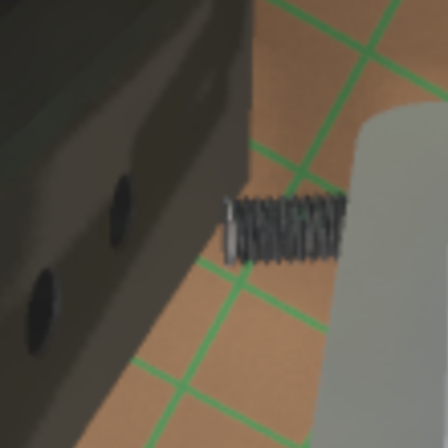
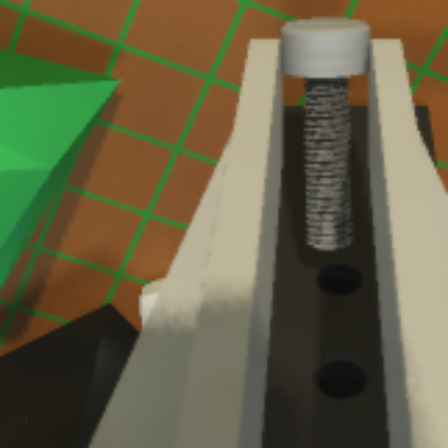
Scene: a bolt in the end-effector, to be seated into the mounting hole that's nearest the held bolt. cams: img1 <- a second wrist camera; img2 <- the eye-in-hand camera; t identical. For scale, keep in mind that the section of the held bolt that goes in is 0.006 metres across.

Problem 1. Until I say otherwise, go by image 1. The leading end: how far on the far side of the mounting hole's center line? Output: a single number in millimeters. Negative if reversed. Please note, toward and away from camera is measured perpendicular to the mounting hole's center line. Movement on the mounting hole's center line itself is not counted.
-4.3

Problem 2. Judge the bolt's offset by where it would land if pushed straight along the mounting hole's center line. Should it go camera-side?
No.

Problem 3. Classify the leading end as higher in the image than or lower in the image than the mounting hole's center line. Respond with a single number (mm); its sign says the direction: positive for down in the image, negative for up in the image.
+0.6

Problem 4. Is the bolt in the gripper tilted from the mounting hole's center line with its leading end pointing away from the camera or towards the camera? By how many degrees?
Towards, 19°

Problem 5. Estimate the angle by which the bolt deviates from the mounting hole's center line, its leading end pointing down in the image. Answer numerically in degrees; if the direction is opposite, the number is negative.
+10

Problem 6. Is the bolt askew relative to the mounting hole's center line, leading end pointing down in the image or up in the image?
Down
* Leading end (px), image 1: [224, 232]
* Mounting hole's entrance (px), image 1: [123, 211]
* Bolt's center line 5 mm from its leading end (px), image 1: [286, 229]
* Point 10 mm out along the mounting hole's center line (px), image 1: [239, 227]
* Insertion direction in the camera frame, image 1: [-0.99, -0.13, 0.09]
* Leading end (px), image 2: [329, 242]
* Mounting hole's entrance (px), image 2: [339, 276]
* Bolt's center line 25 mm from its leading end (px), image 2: [325, 54]
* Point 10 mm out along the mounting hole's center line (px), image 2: [339, 221]
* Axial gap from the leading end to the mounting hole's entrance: 9.8 mm
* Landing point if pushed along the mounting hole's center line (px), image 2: [329, 297]
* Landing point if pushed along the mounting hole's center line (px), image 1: [107, 216]
